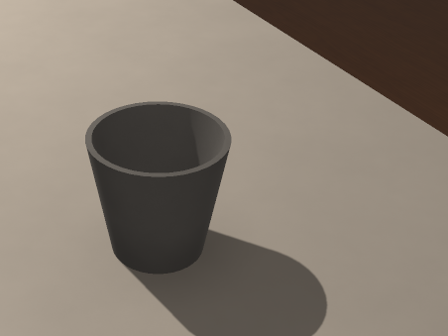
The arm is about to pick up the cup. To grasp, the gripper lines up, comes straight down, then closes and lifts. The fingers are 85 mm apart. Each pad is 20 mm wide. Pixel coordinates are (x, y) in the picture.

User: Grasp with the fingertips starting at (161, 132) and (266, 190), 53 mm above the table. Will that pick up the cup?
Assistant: No
